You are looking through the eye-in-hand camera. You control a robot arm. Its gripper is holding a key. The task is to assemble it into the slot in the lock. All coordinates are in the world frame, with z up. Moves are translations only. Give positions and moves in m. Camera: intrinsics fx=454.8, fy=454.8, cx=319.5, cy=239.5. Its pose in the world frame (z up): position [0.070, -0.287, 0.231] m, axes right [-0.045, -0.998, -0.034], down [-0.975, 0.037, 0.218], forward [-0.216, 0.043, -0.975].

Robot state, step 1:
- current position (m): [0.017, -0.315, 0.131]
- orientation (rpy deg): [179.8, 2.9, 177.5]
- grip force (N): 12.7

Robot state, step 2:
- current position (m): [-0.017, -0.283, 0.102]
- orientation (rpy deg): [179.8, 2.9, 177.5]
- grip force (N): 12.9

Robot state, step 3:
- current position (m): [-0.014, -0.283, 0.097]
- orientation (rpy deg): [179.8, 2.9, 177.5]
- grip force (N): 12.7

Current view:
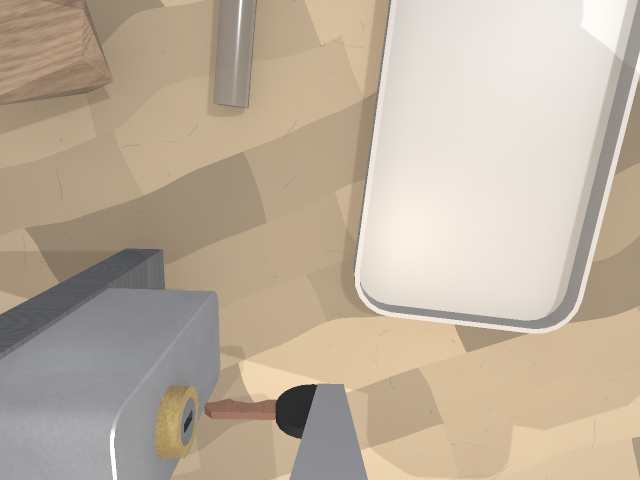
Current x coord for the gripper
-0.014
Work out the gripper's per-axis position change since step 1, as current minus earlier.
[-0.031, 0.032, -0.034]
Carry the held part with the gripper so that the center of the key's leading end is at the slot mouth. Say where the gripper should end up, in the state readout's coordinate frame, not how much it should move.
[-0.010, -0.282, 0.110]
